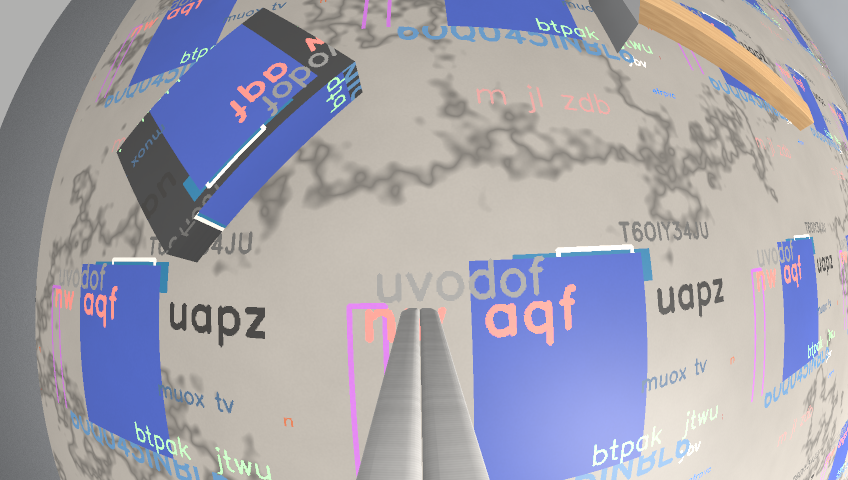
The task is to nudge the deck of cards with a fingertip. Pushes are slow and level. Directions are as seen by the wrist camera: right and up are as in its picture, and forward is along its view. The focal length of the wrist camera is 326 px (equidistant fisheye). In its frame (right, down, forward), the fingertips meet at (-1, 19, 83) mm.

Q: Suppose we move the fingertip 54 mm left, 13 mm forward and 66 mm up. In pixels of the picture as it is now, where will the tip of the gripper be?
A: (264, 104)

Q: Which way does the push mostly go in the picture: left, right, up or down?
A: up

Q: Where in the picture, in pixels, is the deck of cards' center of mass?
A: (223, 117)

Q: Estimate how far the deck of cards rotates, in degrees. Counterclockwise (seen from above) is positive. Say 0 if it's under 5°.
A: 15

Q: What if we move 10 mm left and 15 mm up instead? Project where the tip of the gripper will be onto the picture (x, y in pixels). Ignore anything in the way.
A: (379, 257)

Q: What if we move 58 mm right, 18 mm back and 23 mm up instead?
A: (659, 224)

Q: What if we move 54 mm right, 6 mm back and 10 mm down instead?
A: (615, 346)
